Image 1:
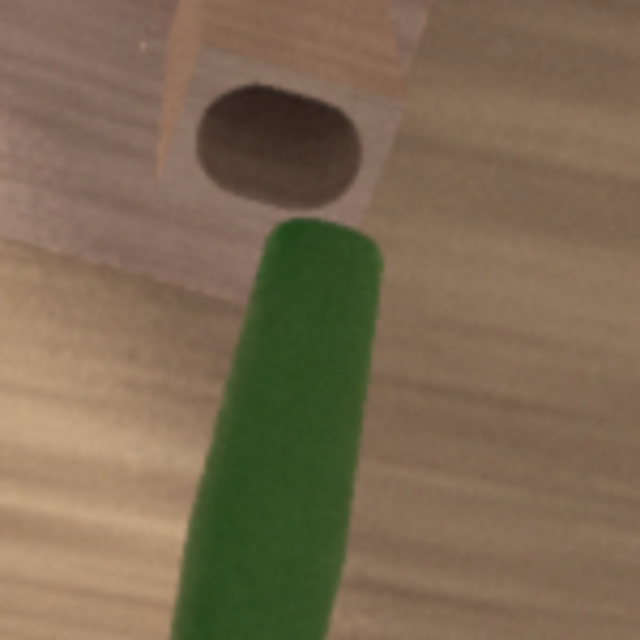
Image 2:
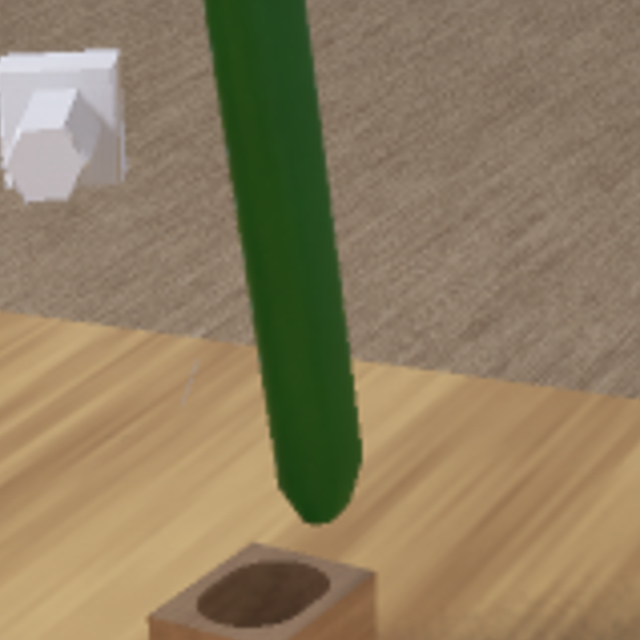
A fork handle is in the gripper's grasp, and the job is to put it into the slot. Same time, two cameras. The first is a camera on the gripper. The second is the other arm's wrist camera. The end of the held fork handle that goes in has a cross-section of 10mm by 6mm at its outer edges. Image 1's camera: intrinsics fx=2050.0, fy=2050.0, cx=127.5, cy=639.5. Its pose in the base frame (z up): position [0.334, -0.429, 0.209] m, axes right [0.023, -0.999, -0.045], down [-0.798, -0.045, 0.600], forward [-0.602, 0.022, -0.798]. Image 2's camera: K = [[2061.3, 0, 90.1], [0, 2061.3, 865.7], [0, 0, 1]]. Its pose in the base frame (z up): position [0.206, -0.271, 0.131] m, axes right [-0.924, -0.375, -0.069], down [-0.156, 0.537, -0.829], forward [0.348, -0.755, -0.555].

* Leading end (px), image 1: [326, 241]
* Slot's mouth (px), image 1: [278, 149]
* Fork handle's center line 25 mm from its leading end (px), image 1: [302, 361]
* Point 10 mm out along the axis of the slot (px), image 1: [280, 199]
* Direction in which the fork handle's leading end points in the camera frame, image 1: [0.15, -0.52, 0.84]
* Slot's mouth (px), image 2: [263, 593]
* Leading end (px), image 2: [326, 508]
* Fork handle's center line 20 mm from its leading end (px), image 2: [297, 305]
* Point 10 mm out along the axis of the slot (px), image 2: [260, 494]
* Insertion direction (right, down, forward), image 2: [0.07, 0.83, 0.56]
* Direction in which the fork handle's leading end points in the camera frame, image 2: [0.19, 0.77, 0.60]
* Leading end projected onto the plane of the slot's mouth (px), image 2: [326, 579]
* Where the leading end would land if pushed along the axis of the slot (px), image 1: [324, 204]

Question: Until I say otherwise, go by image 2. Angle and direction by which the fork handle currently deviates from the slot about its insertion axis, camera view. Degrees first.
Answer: 4.1° counterclockwise

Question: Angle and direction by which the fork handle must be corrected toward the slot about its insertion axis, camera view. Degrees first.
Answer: 4.1° clockwise

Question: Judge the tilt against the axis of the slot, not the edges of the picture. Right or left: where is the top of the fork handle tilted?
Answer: left

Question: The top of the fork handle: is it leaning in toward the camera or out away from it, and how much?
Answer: In toward the camera, 4.5 degrees

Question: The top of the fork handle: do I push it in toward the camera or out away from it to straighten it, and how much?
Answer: Out away from the camera, 4.5 degrees

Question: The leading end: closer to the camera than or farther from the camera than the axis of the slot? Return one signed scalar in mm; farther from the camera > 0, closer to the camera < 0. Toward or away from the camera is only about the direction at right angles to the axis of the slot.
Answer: 3

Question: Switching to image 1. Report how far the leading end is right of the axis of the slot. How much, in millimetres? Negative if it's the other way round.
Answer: 4

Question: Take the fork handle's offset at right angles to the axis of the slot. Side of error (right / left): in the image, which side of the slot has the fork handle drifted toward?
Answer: Right
